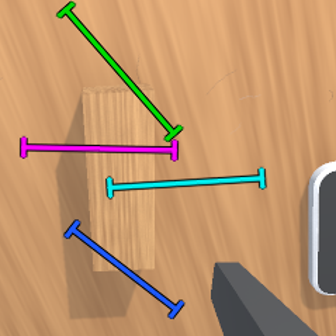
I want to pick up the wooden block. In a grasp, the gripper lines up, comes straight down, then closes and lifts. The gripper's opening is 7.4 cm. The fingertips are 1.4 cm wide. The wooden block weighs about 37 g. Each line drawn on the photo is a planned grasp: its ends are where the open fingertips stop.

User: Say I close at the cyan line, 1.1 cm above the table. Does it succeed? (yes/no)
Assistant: no
